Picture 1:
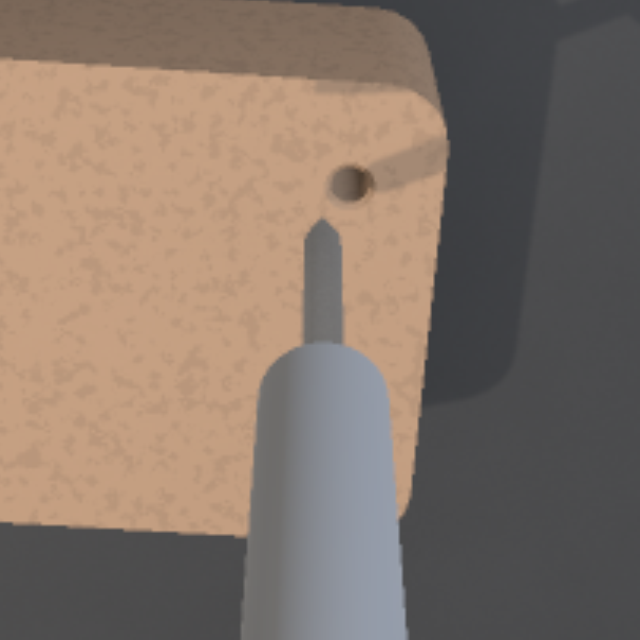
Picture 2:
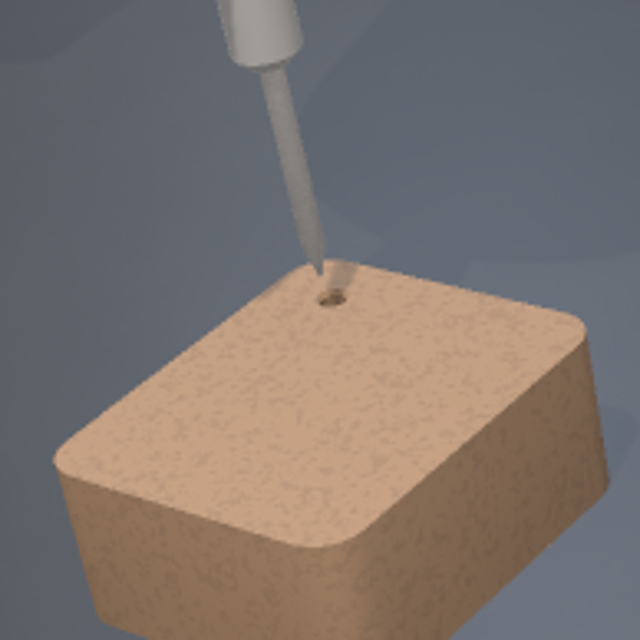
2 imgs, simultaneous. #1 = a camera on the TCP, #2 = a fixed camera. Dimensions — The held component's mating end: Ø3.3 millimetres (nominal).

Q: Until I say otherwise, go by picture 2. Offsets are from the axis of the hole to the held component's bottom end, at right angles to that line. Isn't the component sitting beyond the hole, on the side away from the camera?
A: No
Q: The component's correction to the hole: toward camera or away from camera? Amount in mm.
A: Away from camera, 3 mm.
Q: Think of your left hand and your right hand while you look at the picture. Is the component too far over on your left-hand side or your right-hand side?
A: It's too far over on the left-hand side.
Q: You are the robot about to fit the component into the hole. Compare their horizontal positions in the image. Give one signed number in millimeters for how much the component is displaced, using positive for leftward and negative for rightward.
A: +1 mm
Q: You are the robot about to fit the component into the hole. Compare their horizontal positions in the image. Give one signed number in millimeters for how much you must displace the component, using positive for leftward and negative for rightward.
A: -1 mm
